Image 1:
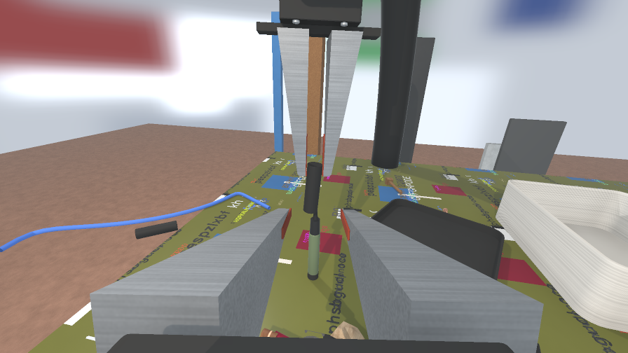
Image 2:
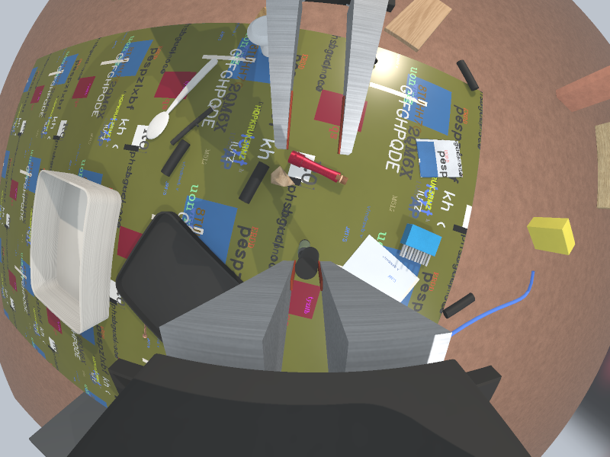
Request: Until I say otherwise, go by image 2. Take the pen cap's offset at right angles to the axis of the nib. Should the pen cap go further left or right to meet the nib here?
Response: left
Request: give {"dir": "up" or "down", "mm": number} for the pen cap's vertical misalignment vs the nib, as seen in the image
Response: {"dir": "up", "mm": 2.2}
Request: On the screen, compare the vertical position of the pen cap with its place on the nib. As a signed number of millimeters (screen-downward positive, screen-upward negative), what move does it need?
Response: +2.2 mm
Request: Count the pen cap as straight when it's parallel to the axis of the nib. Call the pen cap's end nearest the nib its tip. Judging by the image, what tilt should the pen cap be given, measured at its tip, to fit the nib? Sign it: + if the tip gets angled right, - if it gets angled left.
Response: -3.6°
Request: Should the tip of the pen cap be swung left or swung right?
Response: It should be swung left.
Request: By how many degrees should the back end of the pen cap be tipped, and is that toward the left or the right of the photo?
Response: 3.6°, toward the right.
